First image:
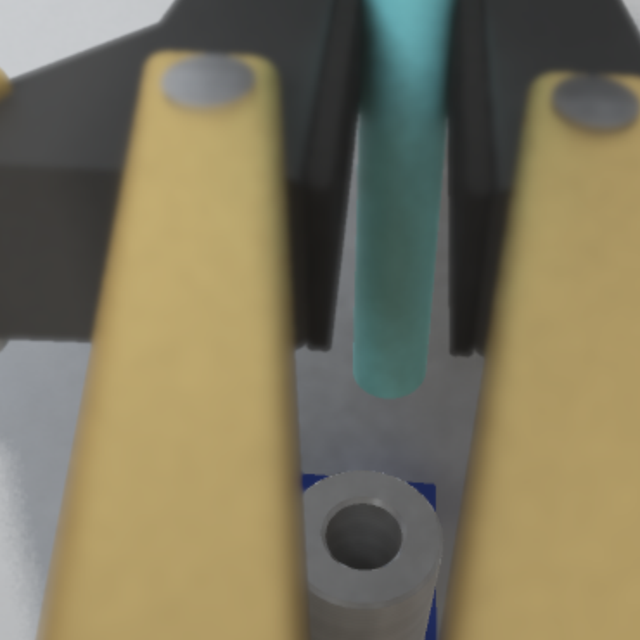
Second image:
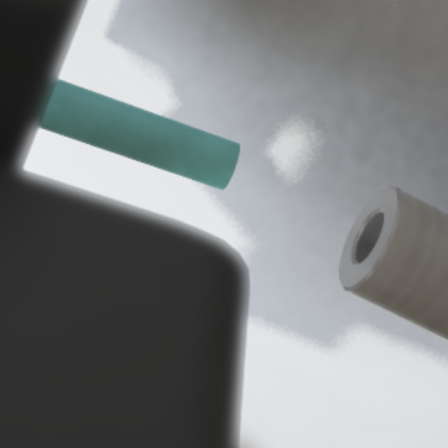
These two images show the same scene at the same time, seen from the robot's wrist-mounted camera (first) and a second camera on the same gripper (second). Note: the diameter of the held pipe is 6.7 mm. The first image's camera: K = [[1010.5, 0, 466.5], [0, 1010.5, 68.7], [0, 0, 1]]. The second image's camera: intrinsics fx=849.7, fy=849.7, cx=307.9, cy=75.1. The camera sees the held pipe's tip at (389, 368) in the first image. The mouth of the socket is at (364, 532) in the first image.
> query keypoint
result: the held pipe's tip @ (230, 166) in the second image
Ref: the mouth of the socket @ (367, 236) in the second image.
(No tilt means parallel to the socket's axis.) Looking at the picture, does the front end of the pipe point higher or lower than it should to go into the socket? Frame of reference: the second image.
higher
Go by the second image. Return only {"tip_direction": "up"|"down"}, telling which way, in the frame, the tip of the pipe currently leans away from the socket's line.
{"tip_direction": "up"}
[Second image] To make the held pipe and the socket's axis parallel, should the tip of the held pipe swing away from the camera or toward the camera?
Toward
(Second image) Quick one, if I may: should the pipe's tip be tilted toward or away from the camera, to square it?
Toward
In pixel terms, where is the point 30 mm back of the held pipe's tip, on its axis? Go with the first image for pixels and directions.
(404, 97)
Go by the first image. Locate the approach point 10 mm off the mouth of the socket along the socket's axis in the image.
(375, 461)
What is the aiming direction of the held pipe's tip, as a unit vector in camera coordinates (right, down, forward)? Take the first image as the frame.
[-0.08, 0.83, 0.55]
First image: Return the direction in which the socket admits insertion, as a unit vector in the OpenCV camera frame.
[-0.15, 0.88, 0.44]
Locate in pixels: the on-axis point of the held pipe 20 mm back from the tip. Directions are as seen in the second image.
(86, 116)
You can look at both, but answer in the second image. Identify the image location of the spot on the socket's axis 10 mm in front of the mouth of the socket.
(306, 204)
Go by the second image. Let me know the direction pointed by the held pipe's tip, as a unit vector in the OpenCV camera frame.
[0.90, 0.35, 0.26]
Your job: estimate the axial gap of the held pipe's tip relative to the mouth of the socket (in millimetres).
21.9 mm
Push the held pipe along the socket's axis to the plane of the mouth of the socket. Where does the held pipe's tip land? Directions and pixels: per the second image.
(367, 236)
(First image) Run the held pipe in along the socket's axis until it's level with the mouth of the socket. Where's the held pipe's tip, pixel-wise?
(364, 532)
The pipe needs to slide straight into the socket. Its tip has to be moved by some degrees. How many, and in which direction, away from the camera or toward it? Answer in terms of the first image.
7 degrees, toward the camera.
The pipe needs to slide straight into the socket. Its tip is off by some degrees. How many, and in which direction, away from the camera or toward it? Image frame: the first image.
7 degrees, away from the camera.
